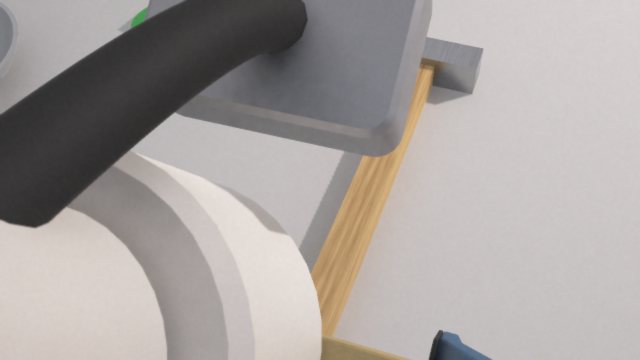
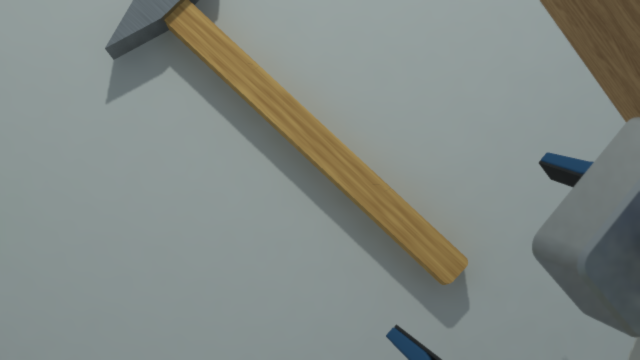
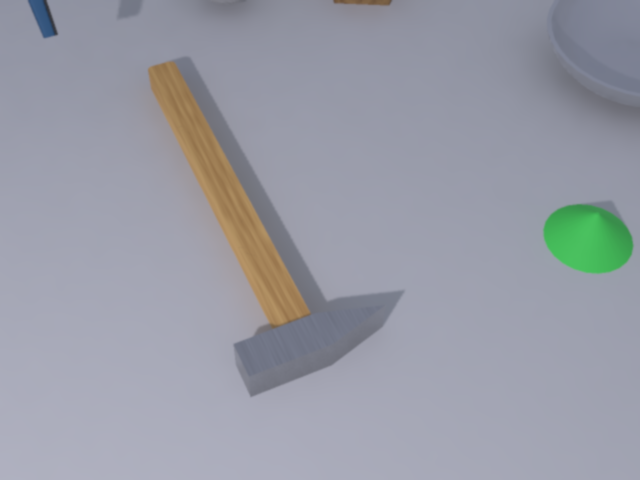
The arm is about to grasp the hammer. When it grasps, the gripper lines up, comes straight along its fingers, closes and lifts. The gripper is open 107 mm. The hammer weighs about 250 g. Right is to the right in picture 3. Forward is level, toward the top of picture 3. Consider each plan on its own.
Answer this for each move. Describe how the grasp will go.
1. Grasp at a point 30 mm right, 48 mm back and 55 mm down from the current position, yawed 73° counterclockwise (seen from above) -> A finger hits the hammer on the way in.
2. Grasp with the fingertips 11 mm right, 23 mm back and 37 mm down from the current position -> The fingers miss it, and close on air.
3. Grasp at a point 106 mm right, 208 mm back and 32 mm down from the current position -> The fingers miss it, and close on air.
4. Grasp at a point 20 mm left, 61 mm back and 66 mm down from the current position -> A finger hits the hammer on the way in.
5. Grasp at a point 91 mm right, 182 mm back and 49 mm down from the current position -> It's held firmly, and lifts cleanly.
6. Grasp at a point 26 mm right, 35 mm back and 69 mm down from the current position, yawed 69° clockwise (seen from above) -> A finger hits the table on the way in.
